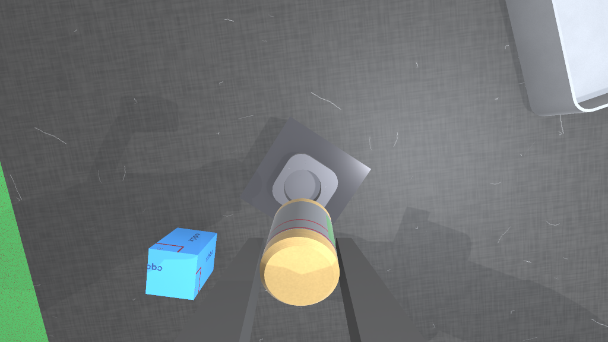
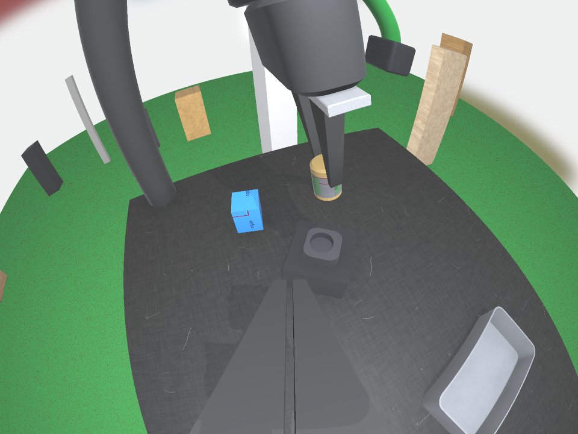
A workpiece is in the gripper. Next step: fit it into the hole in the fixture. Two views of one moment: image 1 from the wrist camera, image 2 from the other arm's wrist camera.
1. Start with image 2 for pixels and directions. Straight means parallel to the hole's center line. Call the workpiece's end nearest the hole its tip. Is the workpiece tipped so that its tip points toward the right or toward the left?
Its tip points toward the right.
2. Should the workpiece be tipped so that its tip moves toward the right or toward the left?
Its tip should move toward the left.
